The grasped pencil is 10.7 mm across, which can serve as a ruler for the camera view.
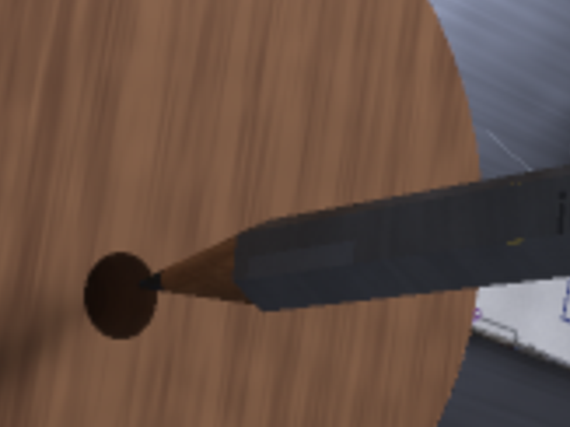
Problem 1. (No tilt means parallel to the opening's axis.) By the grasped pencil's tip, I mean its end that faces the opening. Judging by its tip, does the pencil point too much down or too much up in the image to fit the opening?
down

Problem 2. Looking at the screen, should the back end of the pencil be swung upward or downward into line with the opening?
downward

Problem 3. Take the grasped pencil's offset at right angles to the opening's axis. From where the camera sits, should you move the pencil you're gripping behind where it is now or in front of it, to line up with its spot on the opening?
Behind

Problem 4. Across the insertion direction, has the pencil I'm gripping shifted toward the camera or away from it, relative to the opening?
It has shifted toward the camera.

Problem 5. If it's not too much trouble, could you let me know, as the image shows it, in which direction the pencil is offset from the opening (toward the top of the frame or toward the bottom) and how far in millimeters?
Toward the top of the frame, 1.5 mm

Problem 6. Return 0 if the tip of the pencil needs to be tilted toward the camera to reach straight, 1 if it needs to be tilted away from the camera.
1

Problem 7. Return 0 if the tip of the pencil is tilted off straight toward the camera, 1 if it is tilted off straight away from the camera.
0
